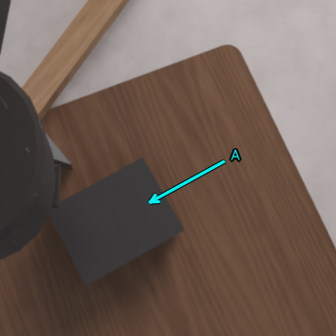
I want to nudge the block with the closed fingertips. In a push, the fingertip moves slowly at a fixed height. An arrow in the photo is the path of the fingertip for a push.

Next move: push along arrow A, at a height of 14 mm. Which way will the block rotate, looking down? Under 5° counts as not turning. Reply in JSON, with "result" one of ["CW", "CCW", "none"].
{"result": "none"}
